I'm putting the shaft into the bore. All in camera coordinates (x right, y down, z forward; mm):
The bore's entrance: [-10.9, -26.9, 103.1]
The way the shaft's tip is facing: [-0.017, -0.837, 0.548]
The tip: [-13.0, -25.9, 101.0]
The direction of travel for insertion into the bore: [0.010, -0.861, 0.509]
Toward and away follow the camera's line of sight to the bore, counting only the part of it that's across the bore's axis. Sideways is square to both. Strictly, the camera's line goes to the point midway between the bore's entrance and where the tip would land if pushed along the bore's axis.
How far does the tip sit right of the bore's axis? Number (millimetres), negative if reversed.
-2.3
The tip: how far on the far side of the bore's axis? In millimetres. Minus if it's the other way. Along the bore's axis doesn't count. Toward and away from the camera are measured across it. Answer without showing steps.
-1.0
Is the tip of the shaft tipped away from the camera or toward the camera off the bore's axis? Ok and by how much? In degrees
away, 3°
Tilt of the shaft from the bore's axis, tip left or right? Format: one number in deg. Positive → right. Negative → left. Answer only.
-1
